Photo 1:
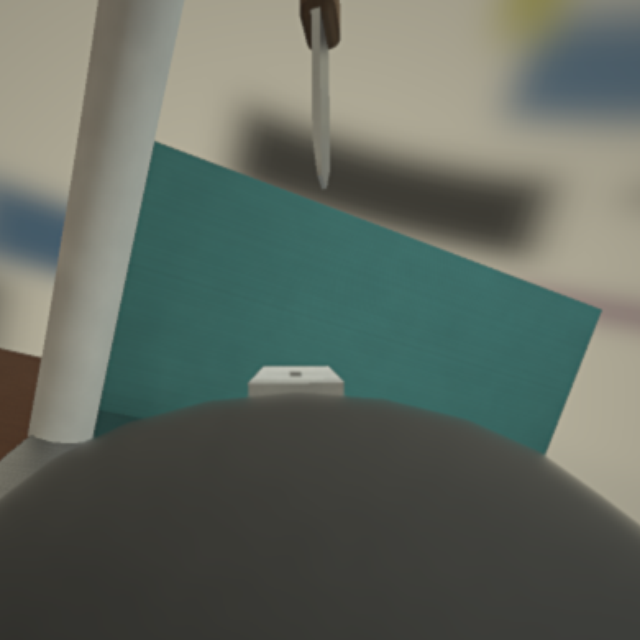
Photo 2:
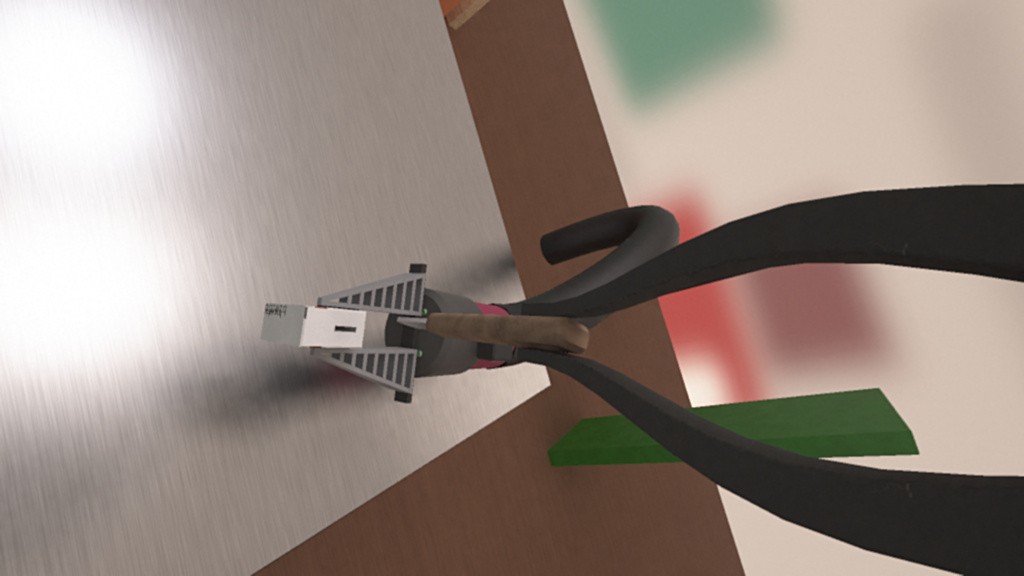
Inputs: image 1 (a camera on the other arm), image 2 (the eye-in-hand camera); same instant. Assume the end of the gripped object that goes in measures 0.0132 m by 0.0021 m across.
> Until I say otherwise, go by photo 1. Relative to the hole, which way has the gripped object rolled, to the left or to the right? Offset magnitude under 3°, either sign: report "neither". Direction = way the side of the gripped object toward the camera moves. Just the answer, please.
left
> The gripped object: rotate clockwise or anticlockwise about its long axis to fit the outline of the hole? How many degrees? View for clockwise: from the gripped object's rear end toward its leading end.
15° anticlockwise
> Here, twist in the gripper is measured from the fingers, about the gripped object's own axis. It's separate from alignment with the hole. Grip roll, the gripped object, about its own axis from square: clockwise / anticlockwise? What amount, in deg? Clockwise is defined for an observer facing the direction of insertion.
15° clockwise
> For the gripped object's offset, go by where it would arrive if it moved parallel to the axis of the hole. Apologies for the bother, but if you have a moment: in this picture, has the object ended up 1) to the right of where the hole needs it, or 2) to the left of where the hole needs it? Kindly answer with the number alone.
1
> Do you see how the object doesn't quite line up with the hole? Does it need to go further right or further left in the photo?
It needs to go further left.
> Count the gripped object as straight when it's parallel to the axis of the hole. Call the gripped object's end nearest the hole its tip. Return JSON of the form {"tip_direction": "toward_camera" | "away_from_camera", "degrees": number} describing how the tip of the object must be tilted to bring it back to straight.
{"tip_direction": "away_from_camera", "degrees": 13}
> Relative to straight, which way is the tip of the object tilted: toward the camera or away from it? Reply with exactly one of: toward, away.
toward
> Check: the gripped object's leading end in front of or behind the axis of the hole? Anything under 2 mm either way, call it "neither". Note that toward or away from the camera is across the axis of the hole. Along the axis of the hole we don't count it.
in front
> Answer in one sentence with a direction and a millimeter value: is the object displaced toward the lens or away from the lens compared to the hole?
It is displaced 4 mm toward the lens.
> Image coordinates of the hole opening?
(295, 374)
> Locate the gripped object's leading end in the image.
(322, 182)
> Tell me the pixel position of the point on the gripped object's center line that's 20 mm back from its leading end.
(321, 109)
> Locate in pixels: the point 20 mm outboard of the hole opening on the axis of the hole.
(294, 302)
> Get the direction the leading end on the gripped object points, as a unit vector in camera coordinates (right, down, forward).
[0.00, 1.00, -0.08]
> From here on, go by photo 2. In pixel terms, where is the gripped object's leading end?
(402, 322)
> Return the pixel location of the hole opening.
(345, 329)
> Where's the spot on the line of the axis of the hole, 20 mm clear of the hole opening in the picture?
(363, 331)
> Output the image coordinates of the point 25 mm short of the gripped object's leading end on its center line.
(422, 324)
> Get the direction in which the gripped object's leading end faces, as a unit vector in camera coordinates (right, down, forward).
[-0.63, 0.03, 0.77]
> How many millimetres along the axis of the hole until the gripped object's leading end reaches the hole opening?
50 mm
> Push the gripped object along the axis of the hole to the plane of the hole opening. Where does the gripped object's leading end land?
(353, 318)
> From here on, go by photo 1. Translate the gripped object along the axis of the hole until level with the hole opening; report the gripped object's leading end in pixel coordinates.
(322, 375)
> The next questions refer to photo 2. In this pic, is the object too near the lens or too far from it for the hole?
Too far
